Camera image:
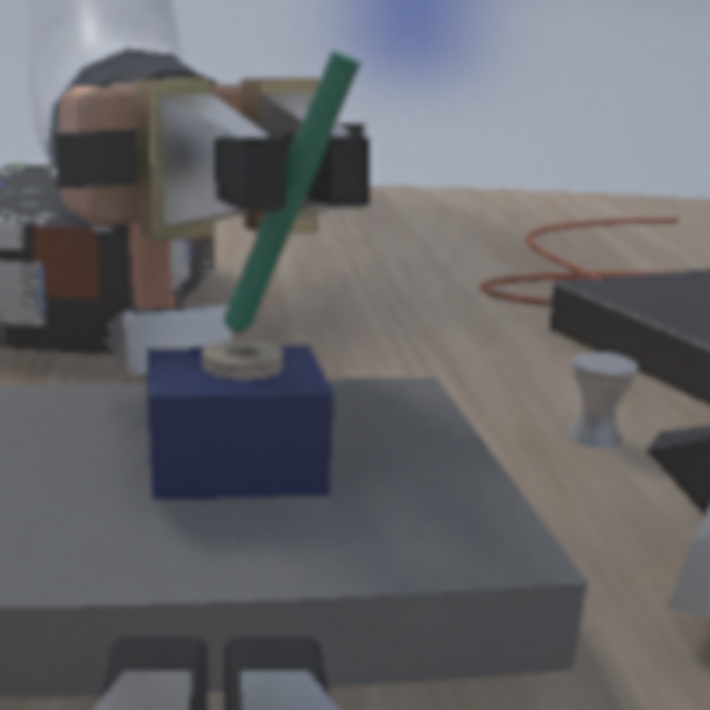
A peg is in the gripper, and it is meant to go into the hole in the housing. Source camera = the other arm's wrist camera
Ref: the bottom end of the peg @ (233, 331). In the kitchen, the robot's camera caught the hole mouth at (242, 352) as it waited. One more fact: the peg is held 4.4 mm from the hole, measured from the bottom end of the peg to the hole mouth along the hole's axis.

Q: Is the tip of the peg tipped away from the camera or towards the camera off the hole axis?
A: Away

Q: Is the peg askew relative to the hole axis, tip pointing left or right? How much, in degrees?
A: 20° left

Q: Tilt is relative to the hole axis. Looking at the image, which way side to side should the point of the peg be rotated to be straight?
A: Right

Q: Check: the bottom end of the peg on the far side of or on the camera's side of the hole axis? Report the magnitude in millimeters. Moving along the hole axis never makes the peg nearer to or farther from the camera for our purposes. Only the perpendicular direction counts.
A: Can't tell exactly from this view: probably between 2.0 mm to the camera's side and 10.0 mm to the far side. A closer look or another angle would help.

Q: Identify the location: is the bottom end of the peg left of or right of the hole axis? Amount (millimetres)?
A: 2.3 mm left

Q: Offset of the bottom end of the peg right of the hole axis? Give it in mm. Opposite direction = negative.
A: -2.3
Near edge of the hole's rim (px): (242, 357)
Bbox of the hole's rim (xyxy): [224, 346, 260, 357]
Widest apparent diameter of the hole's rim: 36 px
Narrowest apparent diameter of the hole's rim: 11 px
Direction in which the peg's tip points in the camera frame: [-0.35, 0.83, 0.43]
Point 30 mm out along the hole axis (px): (244, 231)
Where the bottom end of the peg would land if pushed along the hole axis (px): (233, 348)
